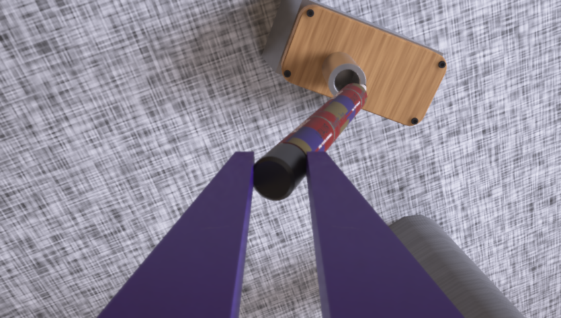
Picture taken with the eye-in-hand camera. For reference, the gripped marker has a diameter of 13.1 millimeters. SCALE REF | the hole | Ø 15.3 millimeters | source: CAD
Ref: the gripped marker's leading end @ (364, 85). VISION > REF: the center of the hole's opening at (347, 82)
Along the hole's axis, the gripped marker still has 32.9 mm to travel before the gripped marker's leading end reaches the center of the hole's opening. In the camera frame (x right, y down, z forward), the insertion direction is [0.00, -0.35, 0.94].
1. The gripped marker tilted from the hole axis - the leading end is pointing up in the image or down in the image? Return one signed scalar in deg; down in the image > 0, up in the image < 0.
1

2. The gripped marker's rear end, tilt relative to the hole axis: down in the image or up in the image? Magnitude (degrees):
Up, 1 degree

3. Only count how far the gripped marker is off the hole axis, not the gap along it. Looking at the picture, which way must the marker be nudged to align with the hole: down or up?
Down

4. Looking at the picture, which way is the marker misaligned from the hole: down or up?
Up

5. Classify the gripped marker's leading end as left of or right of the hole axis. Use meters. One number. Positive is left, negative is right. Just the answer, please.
-0.0051

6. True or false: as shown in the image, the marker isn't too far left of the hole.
True

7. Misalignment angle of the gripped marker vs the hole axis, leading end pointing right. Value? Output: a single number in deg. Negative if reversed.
19

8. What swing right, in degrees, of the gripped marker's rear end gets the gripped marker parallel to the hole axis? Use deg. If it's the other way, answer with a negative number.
19
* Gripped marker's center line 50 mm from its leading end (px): (345, 104)
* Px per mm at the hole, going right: 1.7
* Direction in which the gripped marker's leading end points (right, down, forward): [0.32, -0.31, 0.89]
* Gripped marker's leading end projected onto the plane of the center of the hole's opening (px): (356, 73)
